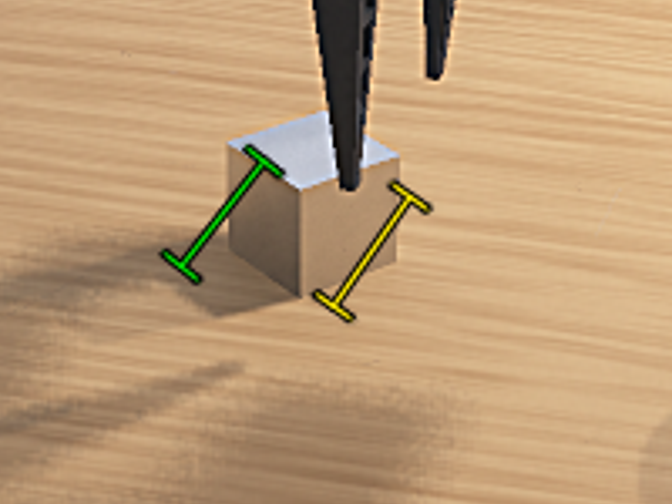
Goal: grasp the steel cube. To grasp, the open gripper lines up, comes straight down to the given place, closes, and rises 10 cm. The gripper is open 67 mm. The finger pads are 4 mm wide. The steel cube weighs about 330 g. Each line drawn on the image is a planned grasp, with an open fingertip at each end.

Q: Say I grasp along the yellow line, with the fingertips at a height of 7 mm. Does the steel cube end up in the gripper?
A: No.
